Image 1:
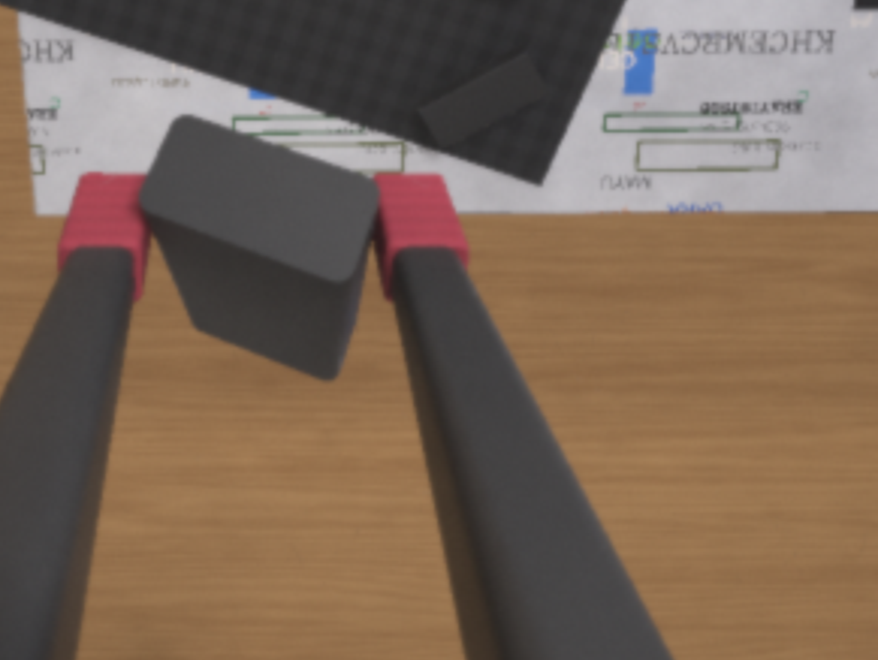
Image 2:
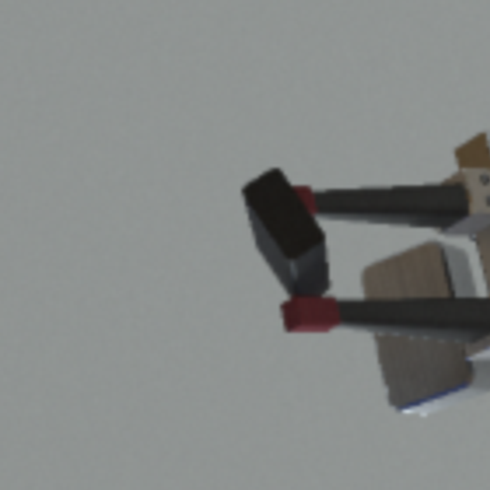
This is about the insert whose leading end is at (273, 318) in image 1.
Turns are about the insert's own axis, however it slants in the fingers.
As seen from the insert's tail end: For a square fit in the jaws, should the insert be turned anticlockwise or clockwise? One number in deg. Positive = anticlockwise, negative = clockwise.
22

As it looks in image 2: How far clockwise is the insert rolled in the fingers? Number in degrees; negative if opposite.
-22

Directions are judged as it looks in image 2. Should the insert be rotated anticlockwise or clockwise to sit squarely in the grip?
clockwise
